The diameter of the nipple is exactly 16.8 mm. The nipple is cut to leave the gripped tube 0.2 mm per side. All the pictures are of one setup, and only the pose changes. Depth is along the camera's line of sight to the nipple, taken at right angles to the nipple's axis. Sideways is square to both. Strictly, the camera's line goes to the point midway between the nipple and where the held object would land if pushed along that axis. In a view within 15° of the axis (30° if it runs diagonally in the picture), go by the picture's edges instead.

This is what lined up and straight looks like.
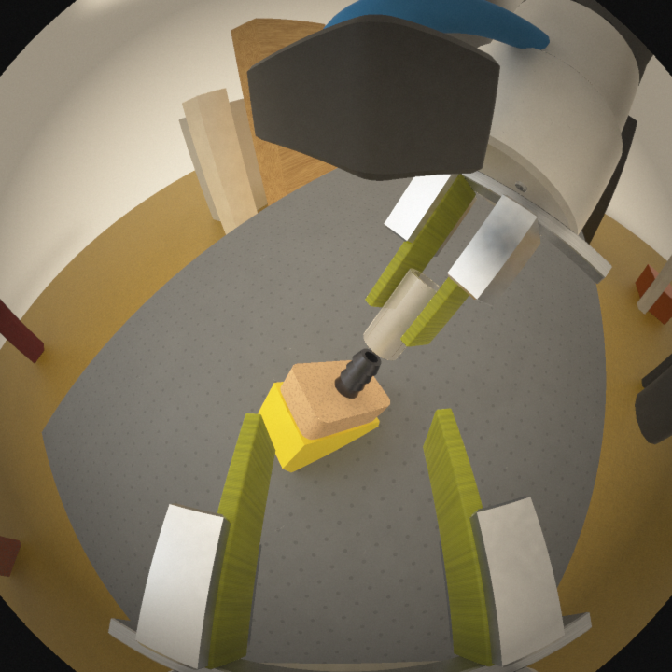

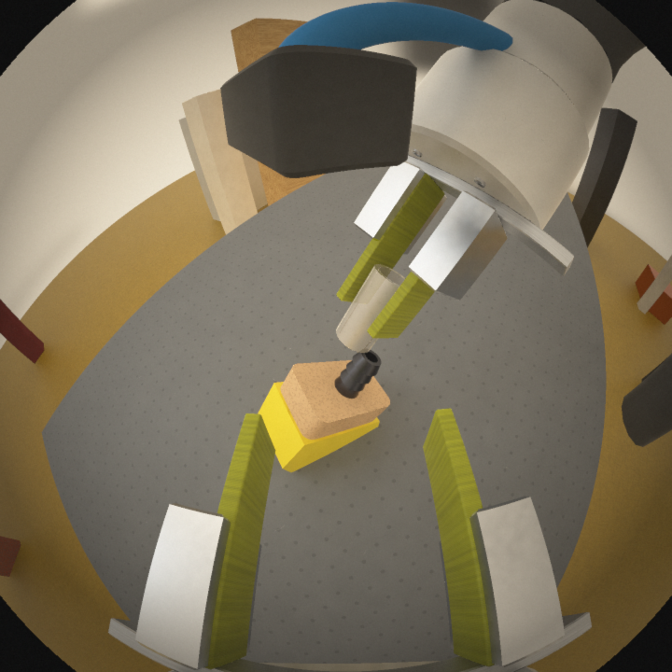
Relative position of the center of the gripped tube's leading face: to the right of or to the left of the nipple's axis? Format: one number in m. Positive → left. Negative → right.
0.0140
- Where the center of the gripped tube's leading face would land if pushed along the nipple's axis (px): [352, 339]

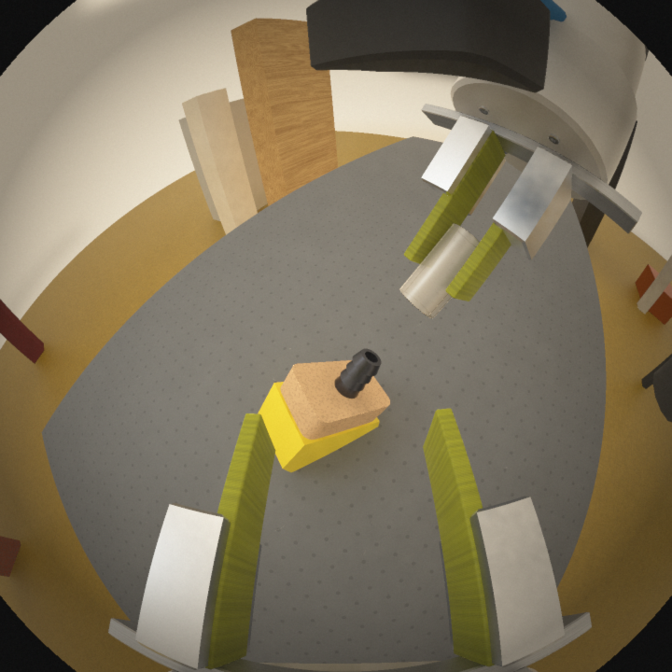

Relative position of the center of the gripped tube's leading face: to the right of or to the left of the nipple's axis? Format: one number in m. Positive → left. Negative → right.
-0.0013
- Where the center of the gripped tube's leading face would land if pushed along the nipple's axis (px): [374, 356]

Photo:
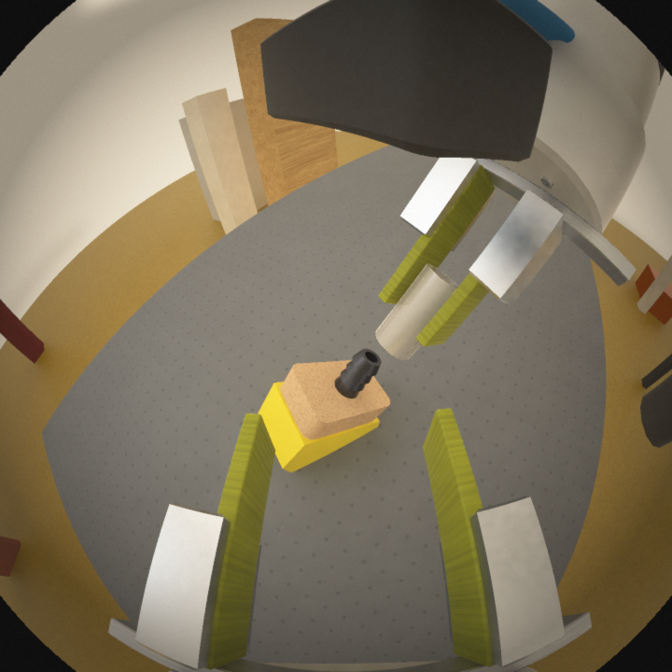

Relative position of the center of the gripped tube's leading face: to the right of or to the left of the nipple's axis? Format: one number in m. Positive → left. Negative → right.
-0.0046
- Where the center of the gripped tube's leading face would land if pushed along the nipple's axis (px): [375, 365]

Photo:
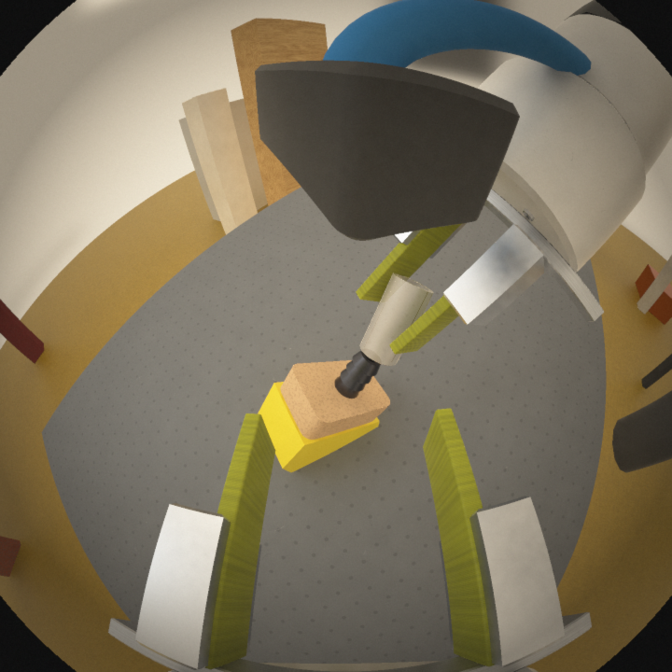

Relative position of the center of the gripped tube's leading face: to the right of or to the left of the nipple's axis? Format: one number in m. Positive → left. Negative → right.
-0.0018
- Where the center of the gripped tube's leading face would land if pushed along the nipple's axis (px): [373, 359]
